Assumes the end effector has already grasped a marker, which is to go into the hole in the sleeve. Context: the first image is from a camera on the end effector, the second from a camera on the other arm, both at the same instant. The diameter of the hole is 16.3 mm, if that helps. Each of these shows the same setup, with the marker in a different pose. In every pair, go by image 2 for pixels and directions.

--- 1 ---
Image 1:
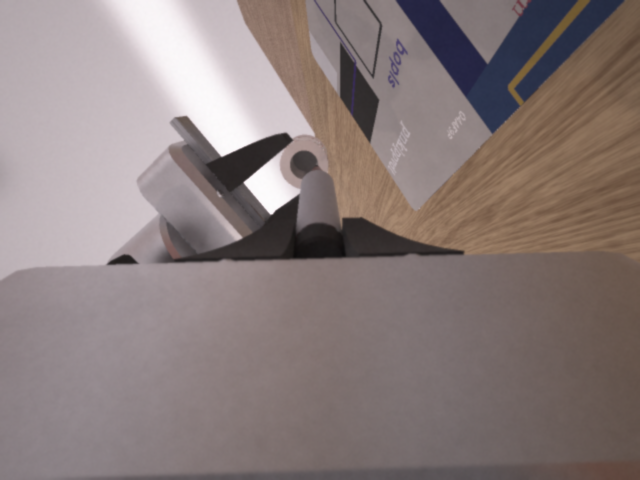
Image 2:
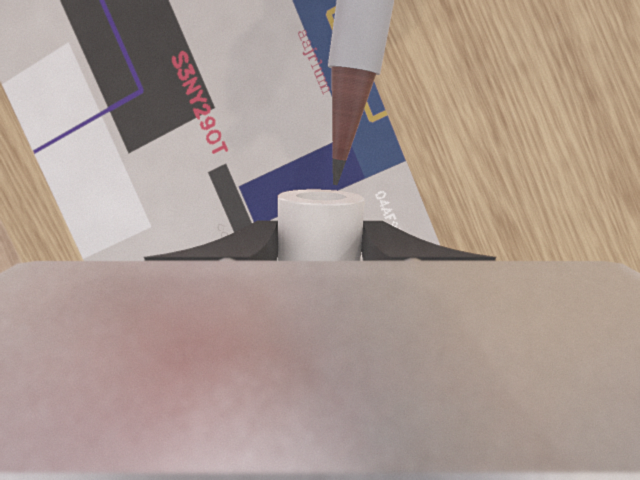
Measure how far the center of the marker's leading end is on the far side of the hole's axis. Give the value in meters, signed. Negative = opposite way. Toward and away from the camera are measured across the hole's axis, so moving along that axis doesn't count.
0.0057
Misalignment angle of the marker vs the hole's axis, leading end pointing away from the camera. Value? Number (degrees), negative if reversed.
6

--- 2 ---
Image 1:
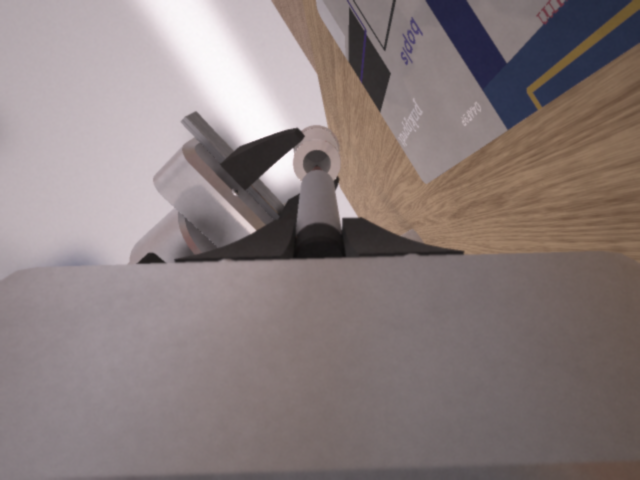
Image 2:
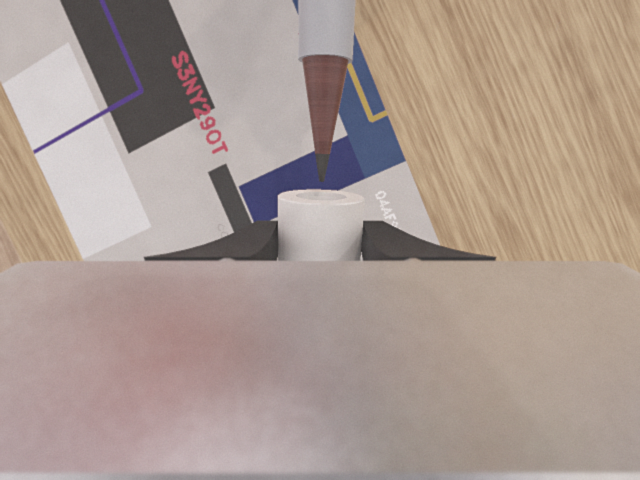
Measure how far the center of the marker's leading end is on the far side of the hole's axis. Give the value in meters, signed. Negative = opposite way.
0.0000
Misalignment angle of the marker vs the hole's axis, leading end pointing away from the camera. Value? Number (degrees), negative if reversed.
0

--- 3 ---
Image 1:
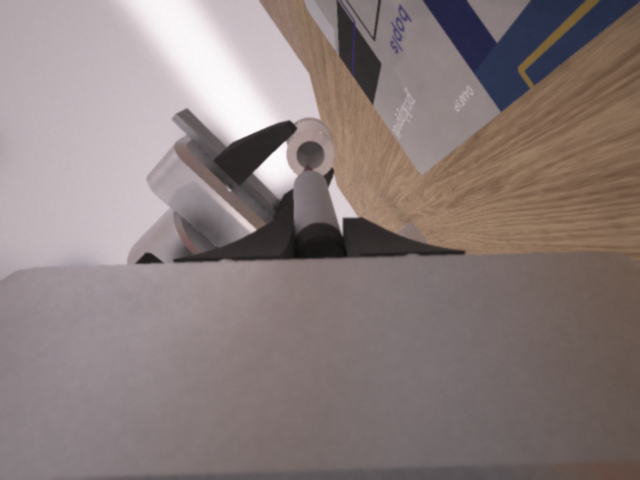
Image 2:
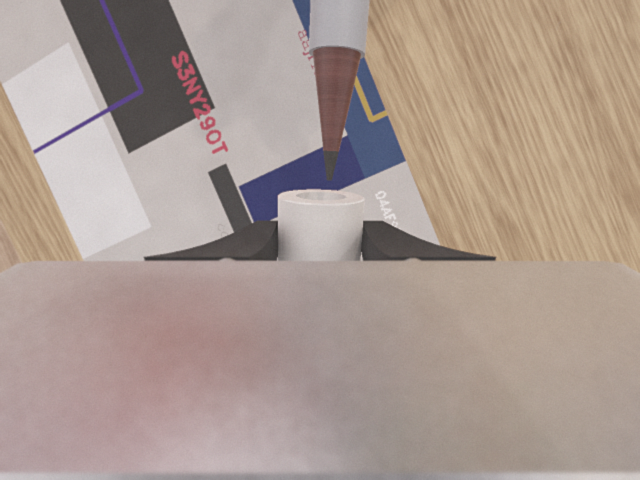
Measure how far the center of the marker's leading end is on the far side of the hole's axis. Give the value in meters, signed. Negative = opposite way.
-0.0047
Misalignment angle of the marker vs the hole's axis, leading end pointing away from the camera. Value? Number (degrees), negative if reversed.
-2

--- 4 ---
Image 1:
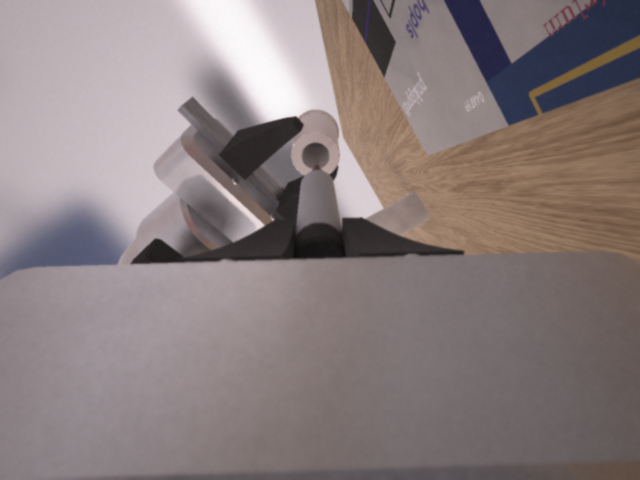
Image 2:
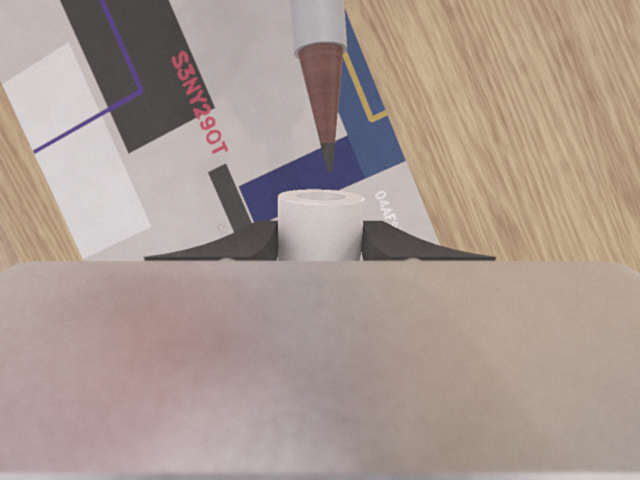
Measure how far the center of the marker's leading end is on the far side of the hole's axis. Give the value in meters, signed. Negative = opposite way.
-0.0010
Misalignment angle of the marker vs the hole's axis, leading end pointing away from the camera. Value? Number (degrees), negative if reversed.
-6

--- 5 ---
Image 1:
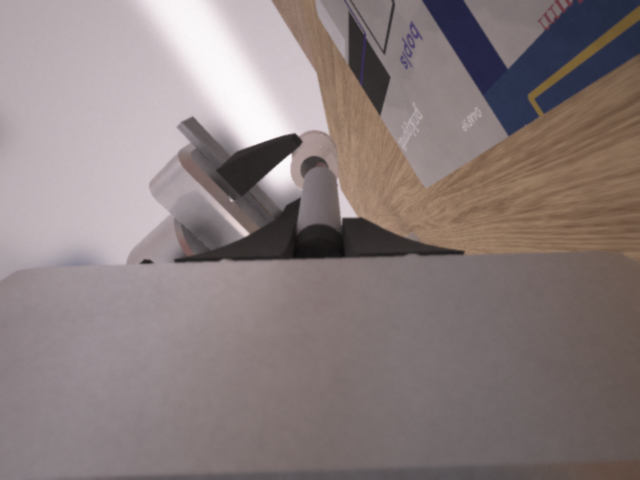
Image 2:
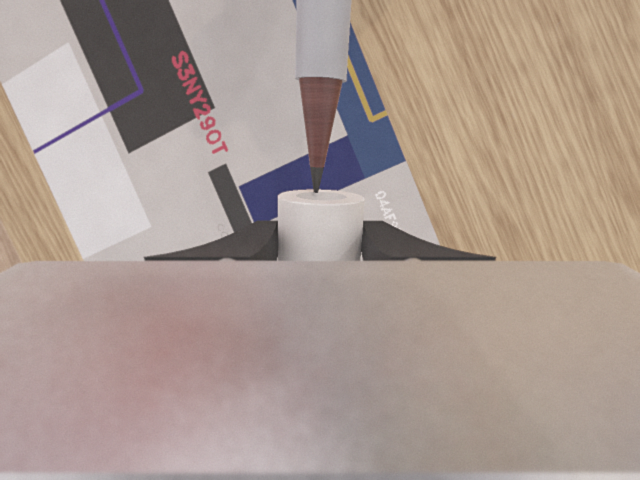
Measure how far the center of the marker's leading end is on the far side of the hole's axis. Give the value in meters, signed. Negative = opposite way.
0.0059
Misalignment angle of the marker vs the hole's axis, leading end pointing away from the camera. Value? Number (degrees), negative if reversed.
2
